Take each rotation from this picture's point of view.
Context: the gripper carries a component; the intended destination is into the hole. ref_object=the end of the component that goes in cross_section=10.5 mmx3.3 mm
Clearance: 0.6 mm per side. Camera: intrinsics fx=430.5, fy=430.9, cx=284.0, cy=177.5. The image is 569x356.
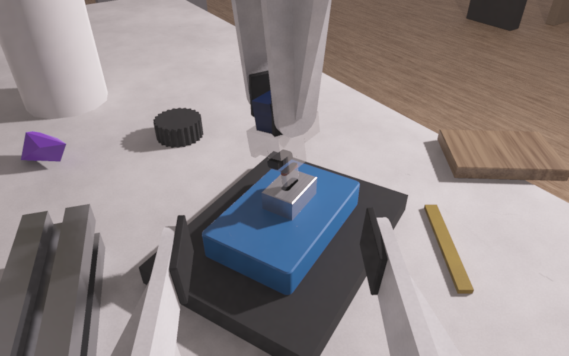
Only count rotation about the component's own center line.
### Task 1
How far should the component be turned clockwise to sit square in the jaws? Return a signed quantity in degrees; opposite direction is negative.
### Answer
24
